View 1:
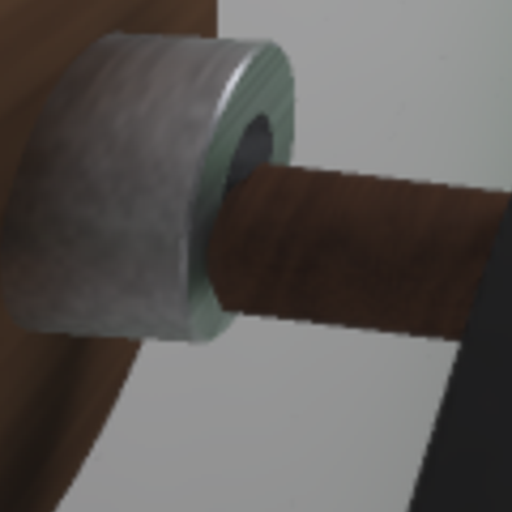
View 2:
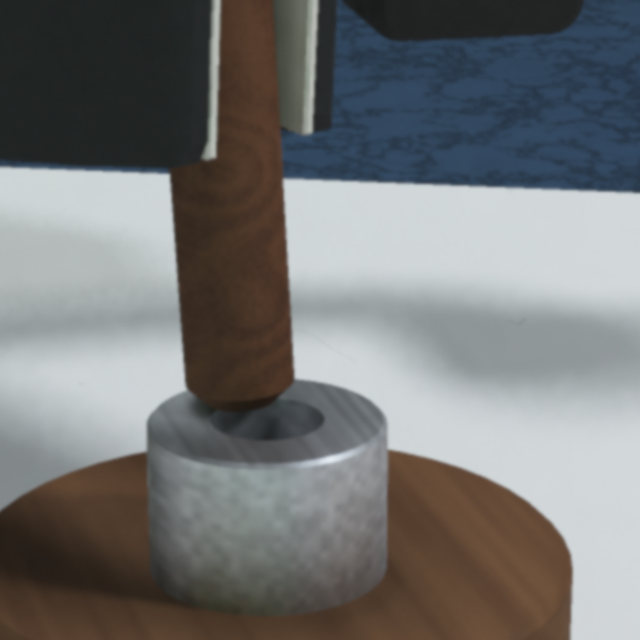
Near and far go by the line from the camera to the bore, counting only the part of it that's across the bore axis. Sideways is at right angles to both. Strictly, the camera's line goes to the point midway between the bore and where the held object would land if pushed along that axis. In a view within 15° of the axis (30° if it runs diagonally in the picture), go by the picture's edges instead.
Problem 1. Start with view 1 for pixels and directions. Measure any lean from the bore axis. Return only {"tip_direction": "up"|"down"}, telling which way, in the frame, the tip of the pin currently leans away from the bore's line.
{"tip_direction": "up"}
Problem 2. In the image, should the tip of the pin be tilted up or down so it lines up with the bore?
down
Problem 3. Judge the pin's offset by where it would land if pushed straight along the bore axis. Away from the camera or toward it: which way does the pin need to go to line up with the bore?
away
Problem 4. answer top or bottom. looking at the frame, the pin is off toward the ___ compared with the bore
bottom
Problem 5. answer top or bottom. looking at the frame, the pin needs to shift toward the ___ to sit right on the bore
top
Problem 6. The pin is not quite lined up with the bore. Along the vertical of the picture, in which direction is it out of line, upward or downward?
Downward
